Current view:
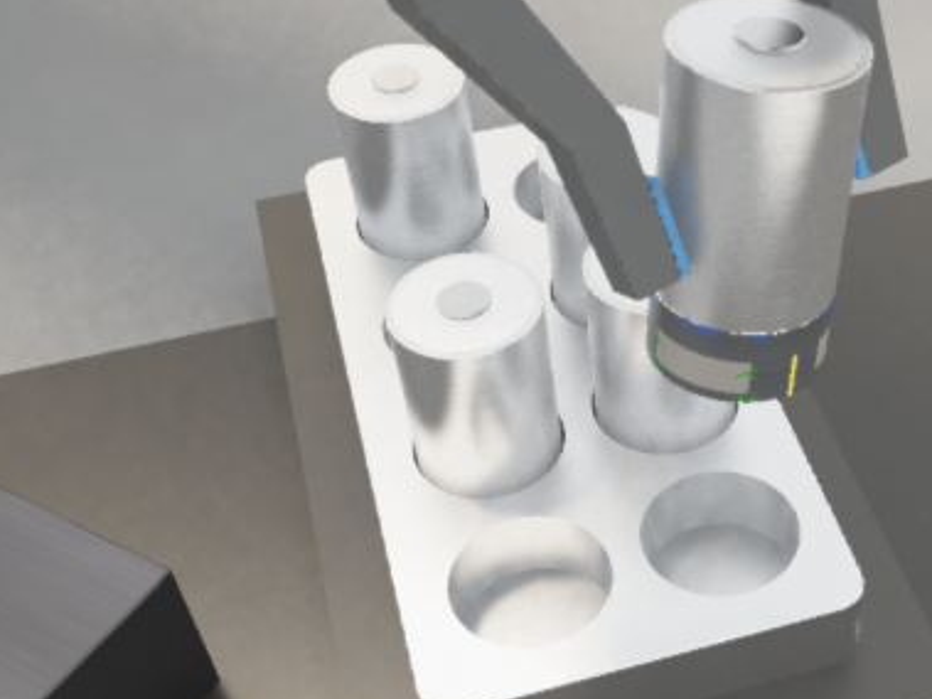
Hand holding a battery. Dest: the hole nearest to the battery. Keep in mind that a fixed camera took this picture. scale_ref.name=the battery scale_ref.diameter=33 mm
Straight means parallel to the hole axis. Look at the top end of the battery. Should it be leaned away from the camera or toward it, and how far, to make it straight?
Toward the camera, 6 degrees

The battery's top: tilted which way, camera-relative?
Away from the camera.

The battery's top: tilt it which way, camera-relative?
Toward the camera.

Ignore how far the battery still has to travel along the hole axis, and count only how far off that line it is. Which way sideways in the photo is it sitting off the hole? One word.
right

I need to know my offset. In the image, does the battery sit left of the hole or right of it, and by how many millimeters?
Right of it, 3.2 mm

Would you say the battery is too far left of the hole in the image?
No

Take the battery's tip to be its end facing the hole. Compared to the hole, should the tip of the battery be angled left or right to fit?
Right.

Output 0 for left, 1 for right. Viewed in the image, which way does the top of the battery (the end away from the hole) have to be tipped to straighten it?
0

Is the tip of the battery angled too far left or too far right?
Too far left

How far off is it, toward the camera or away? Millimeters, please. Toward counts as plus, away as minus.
+7.6 mm

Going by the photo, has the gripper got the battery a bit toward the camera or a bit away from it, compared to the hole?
A bit toward the camera, 7.6 mm.
